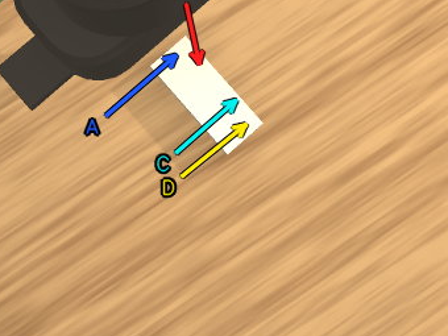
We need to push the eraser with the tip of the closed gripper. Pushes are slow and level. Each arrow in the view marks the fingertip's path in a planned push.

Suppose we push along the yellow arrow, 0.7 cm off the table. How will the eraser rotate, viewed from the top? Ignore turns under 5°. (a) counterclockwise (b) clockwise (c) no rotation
a
